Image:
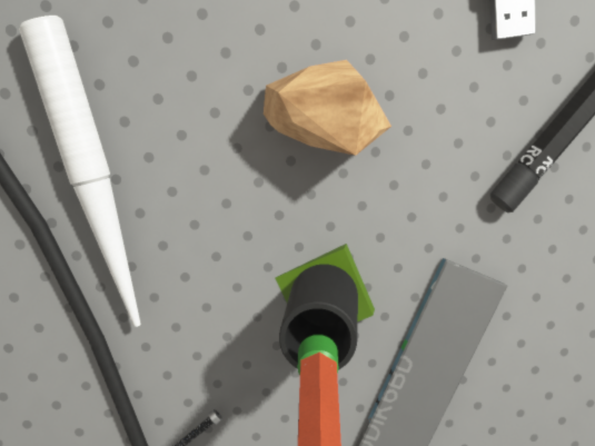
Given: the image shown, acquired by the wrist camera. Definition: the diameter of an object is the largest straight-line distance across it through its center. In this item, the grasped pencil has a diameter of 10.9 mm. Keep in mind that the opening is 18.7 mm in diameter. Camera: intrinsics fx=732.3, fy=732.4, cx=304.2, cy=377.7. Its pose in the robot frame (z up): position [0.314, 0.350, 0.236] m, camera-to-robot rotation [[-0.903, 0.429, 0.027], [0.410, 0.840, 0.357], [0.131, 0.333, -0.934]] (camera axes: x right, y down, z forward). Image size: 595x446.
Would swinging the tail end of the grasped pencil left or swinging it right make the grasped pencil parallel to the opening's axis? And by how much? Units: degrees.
left, 4°

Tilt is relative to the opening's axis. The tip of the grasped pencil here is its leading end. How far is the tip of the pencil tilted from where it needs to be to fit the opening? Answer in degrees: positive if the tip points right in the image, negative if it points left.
-4°

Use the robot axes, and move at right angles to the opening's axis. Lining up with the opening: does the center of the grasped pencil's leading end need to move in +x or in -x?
-x

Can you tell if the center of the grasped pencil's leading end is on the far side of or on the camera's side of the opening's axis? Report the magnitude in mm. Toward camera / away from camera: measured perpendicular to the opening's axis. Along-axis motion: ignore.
far side, 2.3 mm

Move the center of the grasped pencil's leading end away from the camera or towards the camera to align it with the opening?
towards

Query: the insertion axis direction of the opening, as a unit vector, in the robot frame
[-0.22, 0.00, -0.98]

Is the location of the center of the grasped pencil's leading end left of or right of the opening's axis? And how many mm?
right, 0.4 mm

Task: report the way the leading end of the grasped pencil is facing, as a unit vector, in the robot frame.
[-0.20, -0.10, -0.98]
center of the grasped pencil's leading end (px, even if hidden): (317, 351)
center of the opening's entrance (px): (317, 339)
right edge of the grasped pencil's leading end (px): (333, 352)
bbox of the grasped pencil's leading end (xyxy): [302, 336, 333, 364]
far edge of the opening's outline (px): (313, 369)
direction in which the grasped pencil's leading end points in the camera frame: [0.01, -0.49, 0.87]
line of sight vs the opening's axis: 22°
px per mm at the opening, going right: 3.5
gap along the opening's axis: 2.5 mm
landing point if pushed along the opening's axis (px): (318, 347)
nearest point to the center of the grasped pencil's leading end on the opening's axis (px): (317, 343)
